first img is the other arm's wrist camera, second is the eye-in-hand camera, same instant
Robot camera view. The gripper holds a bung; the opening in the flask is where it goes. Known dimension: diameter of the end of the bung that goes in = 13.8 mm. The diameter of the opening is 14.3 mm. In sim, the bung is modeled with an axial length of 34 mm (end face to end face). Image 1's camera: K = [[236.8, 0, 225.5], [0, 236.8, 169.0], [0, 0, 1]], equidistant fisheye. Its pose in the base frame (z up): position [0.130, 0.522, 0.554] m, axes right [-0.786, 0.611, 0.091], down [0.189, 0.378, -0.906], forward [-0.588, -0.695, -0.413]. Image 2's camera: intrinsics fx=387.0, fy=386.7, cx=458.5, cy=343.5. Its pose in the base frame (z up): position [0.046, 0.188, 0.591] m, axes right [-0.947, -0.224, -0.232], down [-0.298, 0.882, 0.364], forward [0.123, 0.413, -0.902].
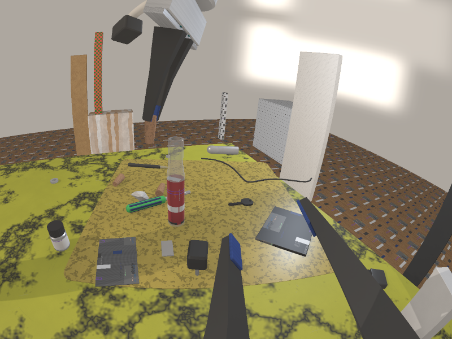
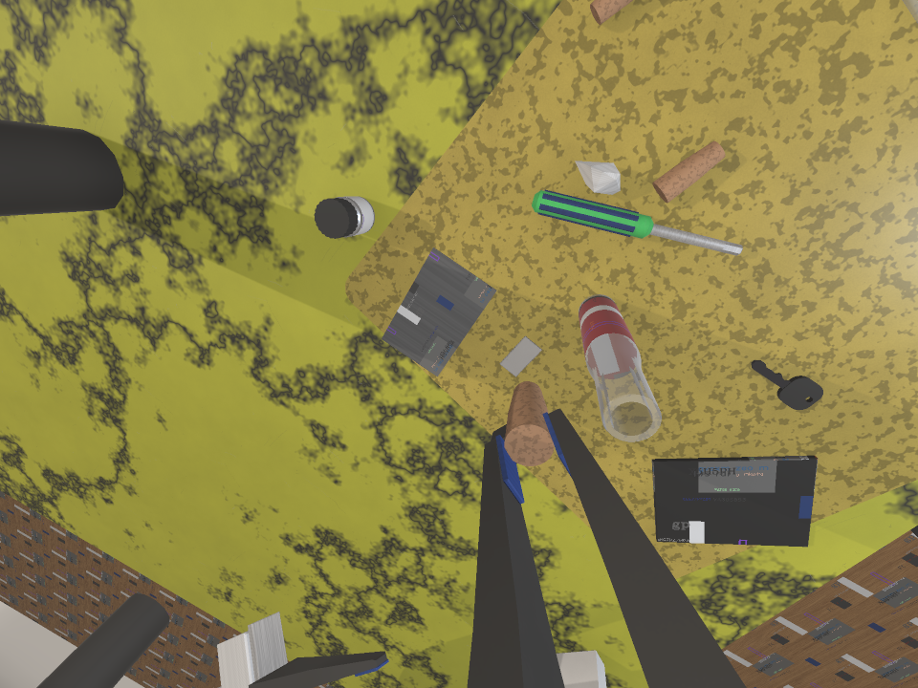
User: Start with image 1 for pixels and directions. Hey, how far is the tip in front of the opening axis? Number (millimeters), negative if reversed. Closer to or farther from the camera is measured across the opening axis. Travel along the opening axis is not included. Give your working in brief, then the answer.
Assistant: Image 1: tip at [149, 142], opening at [176, 138]
Image 2: tip at [527, 393], opening at [631, 419]
Let g be the gap along the axis, d the offset away from image 1's camera, and s the offset to the right in image 1
s ≈ -33.7 mm
In image 1 it looks -5.4 mm out along the axis: 0.95 g + 0.3 d + 0.02 s = -5.4
In image 2 it looks -32.5 mm across the axis (right is positive): 0.87 d + 0.5 s = -32.5
Solving: g = 0.7 mm, d = -18.0 mm
Answer: +18.0
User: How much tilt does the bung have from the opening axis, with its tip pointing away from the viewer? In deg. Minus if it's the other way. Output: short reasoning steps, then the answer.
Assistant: If it were straight, the bung would be seen about 71° from end-on
It's seen about 75° from end-on
Its rear end leans 75 - 71 = 4° away from the viewer, so its tip points toward the viewer
Answer: -4
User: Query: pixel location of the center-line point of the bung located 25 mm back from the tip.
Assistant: [150, 122]
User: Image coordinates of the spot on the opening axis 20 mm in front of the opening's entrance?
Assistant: [176, 123]
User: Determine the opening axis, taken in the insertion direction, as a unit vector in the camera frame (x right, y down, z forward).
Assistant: [-0.09, 0.91, 0.41]
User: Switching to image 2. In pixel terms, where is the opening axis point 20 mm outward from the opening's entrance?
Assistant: [642, 452]
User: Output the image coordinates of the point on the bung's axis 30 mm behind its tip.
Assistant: [528, 439]
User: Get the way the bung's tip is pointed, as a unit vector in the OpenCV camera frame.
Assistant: [0.15, -0.34, 0.93]
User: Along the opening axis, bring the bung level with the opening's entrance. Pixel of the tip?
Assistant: [527, 393]
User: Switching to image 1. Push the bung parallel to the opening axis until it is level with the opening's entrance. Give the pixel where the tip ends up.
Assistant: [149, 143]
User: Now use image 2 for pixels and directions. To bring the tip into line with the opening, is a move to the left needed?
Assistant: no
